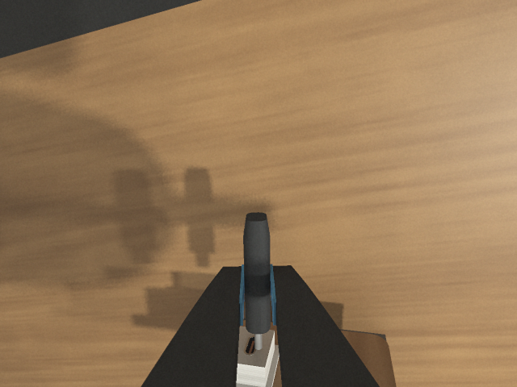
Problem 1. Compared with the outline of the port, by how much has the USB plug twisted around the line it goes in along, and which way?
Anticlockwise, 12.5°.
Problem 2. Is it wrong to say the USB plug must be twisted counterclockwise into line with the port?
Yes
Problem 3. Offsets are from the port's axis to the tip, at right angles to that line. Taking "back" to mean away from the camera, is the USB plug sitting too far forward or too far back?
too far forward
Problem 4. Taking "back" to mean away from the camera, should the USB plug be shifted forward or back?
back
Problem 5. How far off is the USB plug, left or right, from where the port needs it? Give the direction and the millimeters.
2.3 mm right
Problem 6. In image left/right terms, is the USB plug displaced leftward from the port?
No
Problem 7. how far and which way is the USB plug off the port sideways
2.3 mm right
